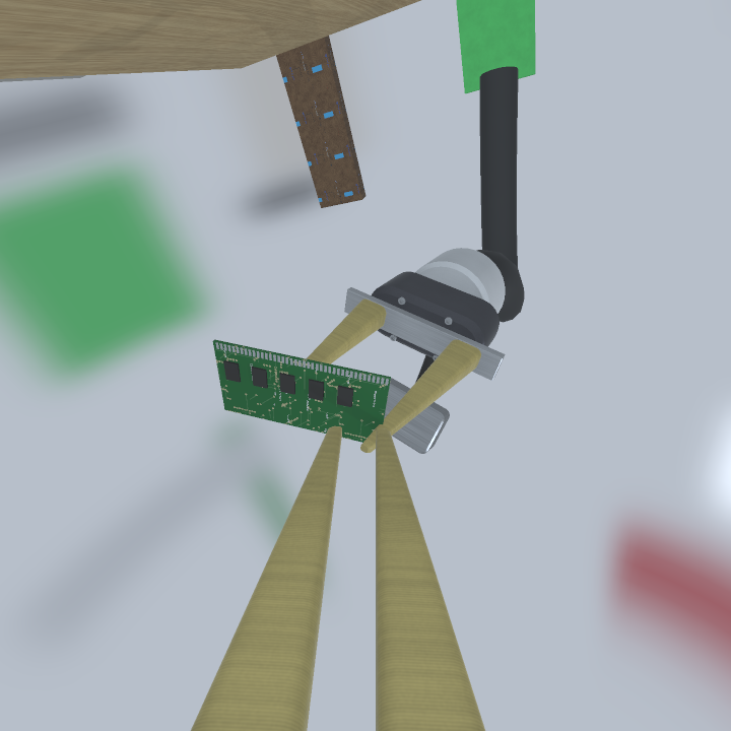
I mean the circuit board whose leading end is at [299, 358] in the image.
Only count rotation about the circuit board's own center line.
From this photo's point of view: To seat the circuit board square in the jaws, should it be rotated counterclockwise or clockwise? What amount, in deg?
19 degrees clockwise
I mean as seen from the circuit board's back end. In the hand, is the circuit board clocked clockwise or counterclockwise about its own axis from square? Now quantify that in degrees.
19 degrees clockwise
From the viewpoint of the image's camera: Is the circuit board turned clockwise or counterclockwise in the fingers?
Counterclockwise
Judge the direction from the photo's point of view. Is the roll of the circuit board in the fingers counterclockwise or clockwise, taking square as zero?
Counterclockwise
